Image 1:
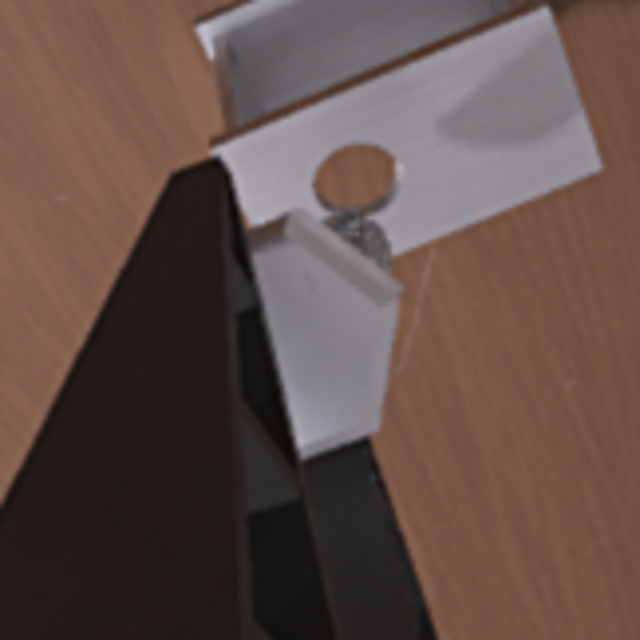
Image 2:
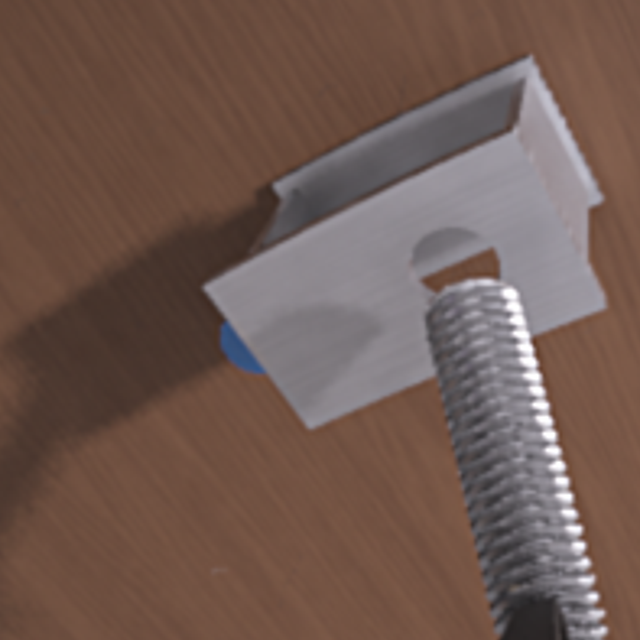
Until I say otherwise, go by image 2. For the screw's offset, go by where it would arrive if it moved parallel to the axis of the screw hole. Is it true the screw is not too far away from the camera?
Yes
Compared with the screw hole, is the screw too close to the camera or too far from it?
Too close
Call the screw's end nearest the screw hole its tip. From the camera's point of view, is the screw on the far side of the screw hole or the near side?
The near side
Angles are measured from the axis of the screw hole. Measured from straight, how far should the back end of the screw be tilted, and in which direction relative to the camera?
25.2°, toward the camera
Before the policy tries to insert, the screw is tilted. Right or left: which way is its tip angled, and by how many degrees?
Left, 21.3 degrees
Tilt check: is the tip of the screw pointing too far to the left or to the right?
left
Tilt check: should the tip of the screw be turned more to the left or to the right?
right
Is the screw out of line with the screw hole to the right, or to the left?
right
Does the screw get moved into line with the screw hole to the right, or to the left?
left
